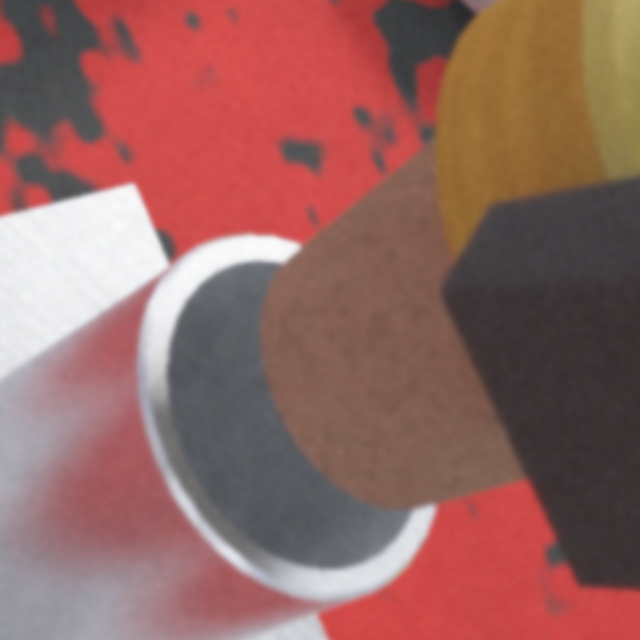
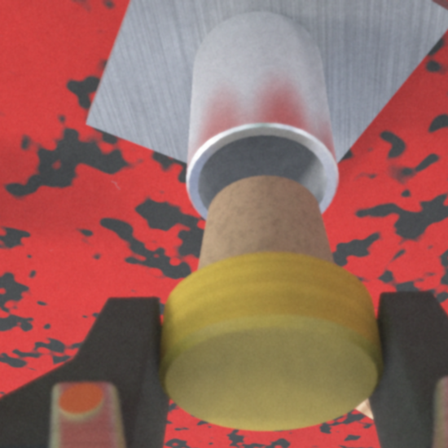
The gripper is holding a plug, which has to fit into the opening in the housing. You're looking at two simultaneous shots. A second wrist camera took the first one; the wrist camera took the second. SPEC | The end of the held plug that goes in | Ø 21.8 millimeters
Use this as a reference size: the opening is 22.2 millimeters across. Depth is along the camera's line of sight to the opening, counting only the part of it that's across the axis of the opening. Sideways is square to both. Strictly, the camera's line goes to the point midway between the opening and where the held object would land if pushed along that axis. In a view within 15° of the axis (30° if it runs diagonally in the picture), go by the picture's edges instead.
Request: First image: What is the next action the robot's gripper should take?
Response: It's lined up and straight, so slide it straight in.
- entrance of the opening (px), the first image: (299,412)
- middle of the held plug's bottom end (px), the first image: (374,372)
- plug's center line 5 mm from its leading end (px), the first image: (432,342)
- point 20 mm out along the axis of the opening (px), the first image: (530,292)
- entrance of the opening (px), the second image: (262,187)
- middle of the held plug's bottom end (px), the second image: (263,218)
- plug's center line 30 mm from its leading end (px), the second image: (270,377)
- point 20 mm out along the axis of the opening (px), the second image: (265,278)
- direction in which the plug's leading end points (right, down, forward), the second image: [-0.01, -0.81, 0.58]
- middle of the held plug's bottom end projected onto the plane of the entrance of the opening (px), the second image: (262,188)
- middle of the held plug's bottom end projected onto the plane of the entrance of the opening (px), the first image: (297,411)
